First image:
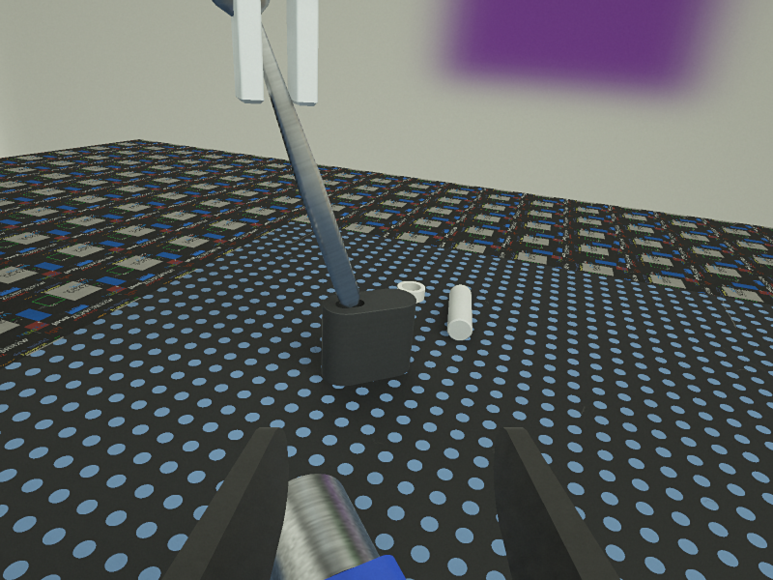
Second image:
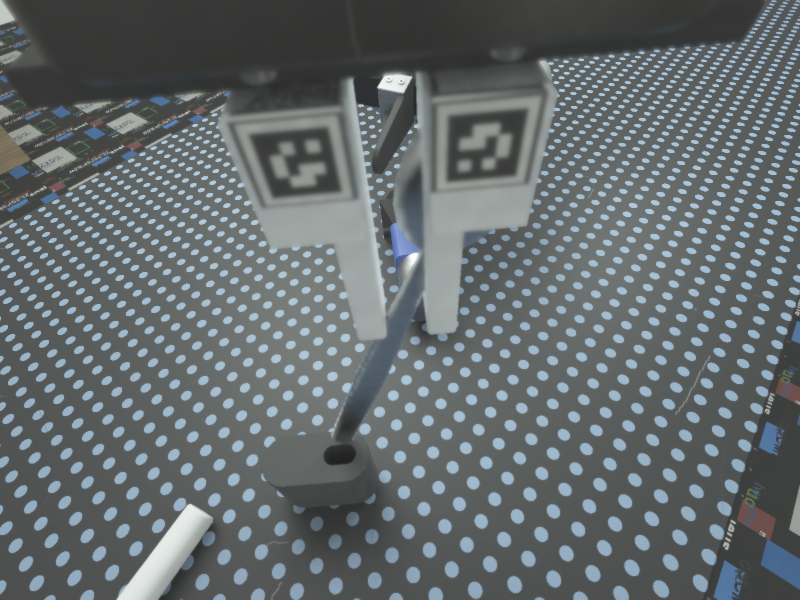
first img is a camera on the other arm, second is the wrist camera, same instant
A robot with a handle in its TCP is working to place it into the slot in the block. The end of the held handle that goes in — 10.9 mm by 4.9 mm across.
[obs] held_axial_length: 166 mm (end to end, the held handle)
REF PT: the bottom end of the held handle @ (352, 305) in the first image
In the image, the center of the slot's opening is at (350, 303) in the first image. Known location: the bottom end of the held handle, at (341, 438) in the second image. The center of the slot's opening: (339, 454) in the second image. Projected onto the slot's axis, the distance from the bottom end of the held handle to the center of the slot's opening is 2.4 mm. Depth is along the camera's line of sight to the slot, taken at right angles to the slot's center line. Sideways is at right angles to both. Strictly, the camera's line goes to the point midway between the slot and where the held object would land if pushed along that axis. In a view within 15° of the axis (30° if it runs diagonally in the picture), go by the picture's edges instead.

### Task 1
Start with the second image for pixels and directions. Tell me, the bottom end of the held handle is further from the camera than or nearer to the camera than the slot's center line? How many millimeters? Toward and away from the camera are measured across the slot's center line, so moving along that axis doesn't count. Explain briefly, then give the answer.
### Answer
The second image: bottom at (341, 438), slot at (339, 454)
The first image: bottom at (352, 305), slot at (350, 303)
Let g be the gap along the axis, d the offset away from the second image's camera, and s the offset to the right in the second image
s ≈ 4.1 mm
In the second image it looks 5.6 mm out along the axis: 0.35 g + 0.94 d - 0.03 s = 5.6
In the first image it looks -0.7 mm out along the axis: 0.9 g - 0.3 d - 0.33 s = -0.7
Solving: g = 2.5 mm, d = 5.2 mm
Answer: Further, 5.2 mm
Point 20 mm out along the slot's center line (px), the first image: (351, 266)
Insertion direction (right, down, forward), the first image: [-0.07, 0.90, 0.42]
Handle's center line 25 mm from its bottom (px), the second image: (352, 416)
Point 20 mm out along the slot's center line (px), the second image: (331, 439)
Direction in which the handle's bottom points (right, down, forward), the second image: [-0.28, 0.61, 0.74]
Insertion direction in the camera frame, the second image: [0.06, 0.61, 0.79]
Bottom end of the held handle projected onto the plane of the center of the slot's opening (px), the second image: (342, 440)
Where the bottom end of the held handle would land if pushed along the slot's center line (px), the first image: (352, 309)
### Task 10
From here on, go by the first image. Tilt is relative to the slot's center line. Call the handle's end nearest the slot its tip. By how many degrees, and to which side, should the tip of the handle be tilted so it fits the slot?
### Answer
18° to the left
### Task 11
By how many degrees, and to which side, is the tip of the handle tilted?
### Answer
18° to the right
